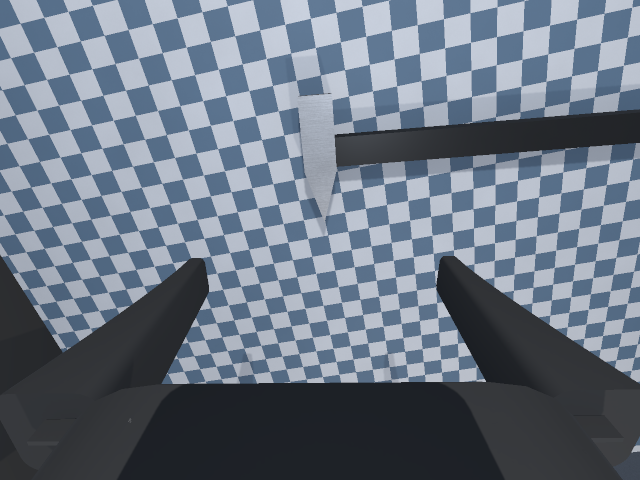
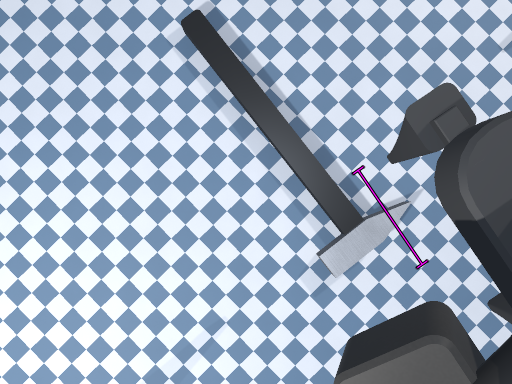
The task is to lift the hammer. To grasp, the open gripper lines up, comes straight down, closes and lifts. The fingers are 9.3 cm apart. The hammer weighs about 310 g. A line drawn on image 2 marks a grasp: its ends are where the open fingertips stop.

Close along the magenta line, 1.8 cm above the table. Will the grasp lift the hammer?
Yes.
